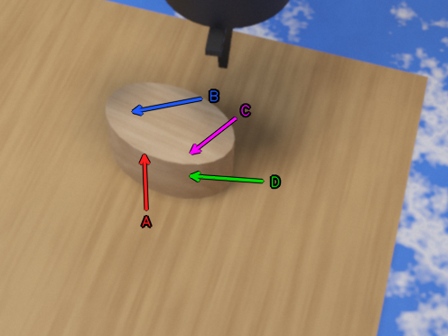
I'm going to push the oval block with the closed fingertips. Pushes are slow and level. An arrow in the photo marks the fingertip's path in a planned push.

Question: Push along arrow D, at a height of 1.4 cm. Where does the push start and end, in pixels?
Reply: From (262, 181) to (191, 176)

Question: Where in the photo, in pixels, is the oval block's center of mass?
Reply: (169, 140)

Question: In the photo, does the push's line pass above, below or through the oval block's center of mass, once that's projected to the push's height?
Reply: Below it

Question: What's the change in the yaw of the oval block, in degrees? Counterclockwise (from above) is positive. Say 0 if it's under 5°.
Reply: -14
